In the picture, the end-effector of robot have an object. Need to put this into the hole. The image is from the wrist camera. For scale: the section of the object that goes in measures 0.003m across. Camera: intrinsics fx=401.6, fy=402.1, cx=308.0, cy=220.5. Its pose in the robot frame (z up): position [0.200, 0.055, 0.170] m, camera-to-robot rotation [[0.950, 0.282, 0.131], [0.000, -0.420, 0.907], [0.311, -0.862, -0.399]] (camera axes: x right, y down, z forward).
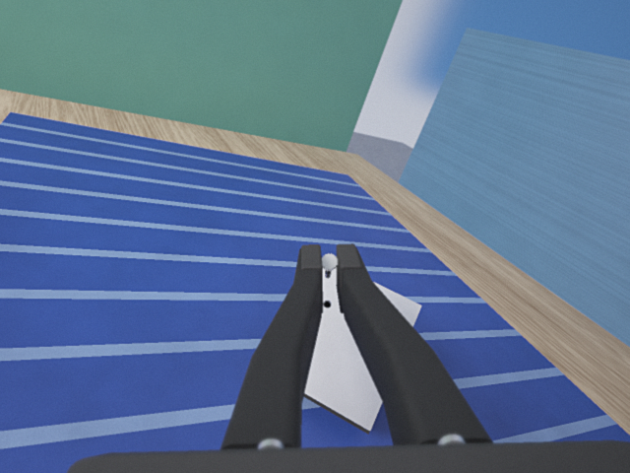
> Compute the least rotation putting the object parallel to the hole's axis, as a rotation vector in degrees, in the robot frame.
[0, 0, 0]
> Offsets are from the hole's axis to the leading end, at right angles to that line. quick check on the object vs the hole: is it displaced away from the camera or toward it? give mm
away from the camera, 2.0 mm
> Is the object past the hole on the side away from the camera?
Yes
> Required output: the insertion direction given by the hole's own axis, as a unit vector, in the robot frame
[0.25, 0.62, -0.74]
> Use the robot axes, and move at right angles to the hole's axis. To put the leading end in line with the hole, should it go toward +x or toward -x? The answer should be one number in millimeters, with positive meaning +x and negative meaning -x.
1.8
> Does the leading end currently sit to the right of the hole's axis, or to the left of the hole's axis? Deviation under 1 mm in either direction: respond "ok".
left
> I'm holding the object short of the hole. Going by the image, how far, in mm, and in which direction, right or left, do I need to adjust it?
1.7 mm, right
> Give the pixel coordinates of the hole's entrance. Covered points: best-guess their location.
(327, 304)
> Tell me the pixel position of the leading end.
(327, 275)
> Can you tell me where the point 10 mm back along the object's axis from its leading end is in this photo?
(328, 268)
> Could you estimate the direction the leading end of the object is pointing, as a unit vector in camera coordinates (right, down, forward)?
[0.01, 0.45, 0.89]
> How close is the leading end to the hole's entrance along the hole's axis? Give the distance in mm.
Unclear when looking along the axis: about 34 to 59 mm. A look from the side would settle it.
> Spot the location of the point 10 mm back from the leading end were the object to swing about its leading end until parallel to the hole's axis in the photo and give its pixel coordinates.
(328, 268)
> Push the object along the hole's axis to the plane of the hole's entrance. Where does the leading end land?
(324, 300)
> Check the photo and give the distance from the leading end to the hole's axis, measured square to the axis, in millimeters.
2.6
